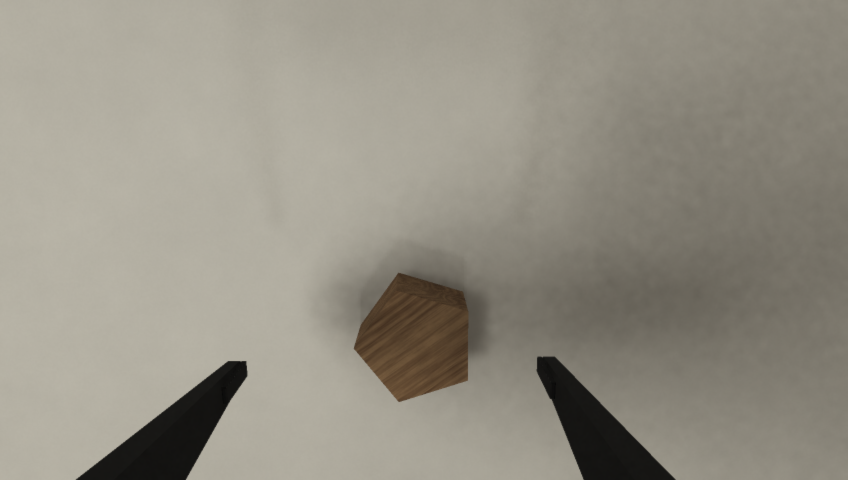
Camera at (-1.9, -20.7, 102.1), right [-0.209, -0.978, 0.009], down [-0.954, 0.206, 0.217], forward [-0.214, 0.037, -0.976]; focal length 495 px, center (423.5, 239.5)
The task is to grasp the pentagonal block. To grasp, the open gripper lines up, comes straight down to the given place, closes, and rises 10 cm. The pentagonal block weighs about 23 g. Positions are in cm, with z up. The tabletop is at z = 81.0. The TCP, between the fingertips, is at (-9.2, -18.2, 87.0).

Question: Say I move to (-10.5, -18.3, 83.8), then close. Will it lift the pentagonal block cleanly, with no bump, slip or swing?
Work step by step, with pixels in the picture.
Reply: Open fingertips: (286, 359) and (525, 355)
Their height above the table: 2.8 cm
Way in: clear.
Between the pads: nothing. They close 0.3 cm short of it.
Answer: No.
